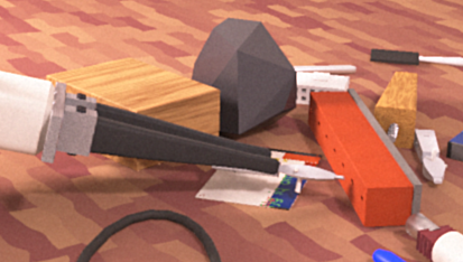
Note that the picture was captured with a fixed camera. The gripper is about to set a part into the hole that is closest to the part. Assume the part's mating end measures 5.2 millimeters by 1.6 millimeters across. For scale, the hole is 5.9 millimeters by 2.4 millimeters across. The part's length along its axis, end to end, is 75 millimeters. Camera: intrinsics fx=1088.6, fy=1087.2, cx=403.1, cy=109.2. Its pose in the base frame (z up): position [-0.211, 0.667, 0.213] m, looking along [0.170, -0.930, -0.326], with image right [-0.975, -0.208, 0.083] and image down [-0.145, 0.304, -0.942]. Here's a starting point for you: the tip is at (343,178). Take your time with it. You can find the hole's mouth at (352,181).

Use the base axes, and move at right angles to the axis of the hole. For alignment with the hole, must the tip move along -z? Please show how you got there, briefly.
Move toward the bottom of the picture ≈ 2.1 mm, along [-0.19, 0.35, -0.92]
Move to the far side ≈ 0.7 mm, along [0.43, -0.81, -0.40]
z: 2.1 × -0.92 + 0.7 × -0.4 = -2.2 mm
Answer: yes

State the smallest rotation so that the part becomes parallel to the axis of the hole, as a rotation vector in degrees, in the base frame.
[0, 0, 26]

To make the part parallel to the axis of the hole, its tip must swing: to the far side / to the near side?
far side

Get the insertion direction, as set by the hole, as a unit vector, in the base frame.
[-0.89, -0.46, 0.00]

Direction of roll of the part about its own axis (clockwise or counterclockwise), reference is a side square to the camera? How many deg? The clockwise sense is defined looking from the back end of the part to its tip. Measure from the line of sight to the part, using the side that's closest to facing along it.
Unclear from this view: somewhere between 28° clockwise and 28° counterclockwise. I'd look again from closer, or from another side.

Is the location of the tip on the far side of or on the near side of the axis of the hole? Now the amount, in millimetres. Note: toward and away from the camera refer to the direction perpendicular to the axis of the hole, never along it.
Unclear from this view: probably between 6.0 mm to the near side and 6.0 mm to the far side. A closer look or another angle would help.

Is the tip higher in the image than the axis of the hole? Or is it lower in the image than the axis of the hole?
higher

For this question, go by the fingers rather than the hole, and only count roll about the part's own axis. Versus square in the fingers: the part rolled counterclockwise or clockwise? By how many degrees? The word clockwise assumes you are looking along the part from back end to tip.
Hard to tell from this view: somewhere between 23° clockwise and 33° counterclockwise. A closer look or another angle would help.

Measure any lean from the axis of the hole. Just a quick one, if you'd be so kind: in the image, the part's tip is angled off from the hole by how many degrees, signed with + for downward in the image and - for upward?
+10°
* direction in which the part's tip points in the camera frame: [0.98, 0.13, -0.15]
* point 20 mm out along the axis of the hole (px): (317,182)
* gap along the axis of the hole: 5.0 mm
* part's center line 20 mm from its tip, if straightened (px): (308,179)
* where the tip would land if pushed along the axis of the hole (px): (352,177)
